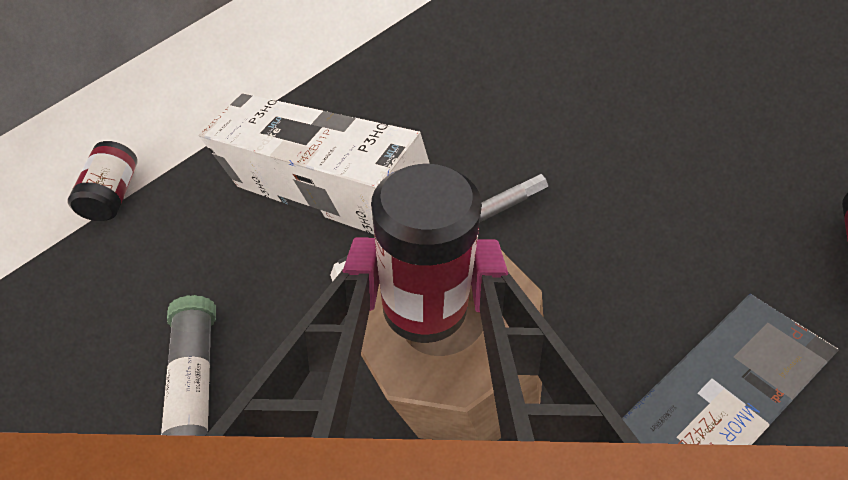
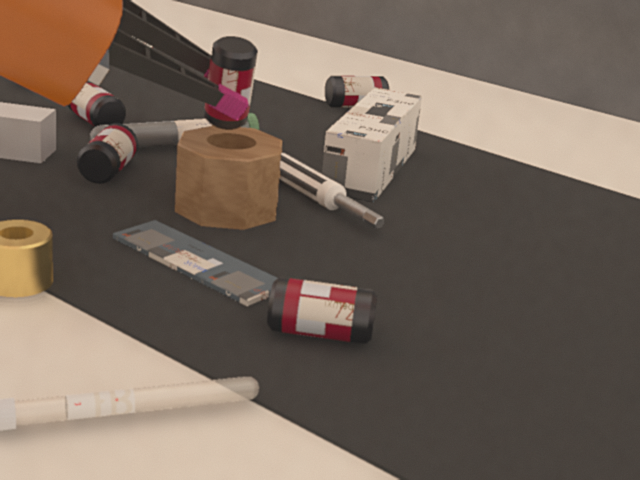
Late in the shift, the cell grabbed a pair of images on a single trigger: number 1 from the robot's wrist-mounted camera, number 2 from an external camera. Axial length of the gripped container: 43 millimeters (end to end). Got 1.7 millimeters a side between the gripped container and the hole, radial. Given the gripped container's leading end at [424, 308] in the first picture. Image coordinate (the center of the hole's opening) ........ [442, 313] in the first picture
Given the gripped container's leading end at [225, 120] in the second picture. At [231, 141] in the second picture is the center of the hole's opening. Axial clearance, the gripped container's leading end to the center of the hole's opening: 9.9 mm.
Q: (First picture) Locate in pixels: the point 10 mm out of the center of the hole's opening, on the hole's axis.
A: [435, 295]

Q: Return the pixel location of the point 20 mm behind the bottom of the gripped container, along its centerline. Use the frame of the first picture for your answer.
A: [425, 263]

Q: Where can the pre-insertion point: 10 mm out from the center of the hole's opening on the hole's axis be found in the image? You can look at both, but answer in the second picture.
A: [232, 122]

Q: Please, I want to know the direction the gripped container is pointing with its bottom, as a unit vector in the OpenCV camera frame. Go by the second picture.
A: [-0.18, 0.79, 0.59]

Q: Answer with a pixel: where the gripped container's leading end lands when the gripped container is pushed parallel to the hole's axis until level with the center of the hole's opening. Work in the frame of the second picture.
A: [224, 139]

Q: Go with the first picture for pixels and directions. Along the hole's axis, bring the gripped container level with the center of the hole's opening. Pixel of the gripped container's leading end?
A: [432, 325]

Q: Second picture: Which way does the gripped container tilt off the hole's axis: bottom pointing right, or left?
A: left

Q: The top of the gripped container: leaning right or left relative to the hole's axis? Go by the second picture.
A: right

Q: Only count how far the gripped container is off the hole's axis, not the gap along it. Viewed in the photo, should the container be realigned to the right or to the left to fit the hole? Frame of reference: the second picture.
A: Right

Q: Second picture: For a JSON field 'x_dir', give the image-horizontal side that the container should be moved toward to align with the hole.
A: right

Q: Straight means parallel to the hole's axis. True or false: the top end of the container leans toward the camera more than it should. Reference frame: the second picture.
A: True

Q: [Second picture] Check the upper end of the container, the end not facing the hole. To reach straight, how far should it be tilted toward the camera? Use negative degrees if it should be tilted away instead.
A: -13°

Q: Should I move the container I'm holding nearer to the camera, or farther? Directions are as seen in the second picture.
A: I should move it nearer.

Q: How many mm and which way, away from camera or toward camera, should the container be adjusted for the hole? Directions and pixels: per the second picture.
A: 2.4 mm toward the camera.

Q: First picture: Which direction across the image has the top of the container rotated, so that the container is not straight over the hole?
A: Right

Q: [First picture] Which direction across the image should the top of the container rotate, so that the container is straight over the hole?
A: Left
